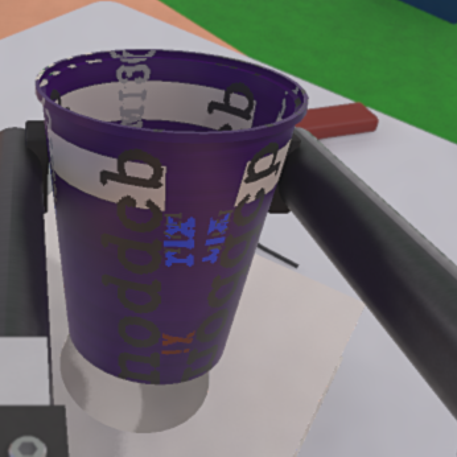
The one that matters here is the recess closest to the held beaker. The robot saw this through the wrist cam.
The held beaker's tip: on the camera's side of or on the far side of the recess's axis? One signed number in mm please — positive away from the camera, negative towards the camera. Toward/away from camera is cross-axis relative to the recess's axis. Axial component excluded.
-8.8
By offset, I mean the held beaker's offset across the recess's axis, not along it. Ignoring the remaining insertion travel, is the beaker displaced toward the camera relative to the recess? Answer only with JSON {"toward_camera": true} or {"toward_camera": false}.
{"toward_camera": true}
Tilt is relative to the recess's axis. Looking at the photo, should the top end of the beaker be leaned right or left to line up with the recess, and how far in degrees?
Right, 3°
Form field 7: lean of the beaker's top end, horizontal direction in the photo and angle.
Left, 3°
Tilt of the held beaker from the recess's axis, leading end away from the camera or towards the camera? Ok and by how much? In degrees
towards, 12°
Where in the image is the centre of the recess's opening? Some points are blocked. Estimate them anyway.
[133, 365]
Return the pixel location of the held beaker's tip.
[145, 330]
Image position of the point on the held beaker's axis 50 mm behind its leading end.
[160, 166]
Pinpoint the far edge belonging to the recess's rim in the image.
[142, 309]
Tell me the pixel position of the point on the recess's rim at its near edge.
[123, 430]
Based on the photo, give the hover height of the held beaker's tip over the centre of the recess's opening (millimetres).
27.1 mm
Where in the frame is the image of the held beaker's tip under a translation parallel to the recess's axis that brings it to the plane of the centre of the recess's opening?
[136, 390]
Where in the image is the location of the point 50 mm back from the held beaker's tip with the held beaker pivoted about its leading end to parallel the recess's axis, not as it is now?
[167, 190]
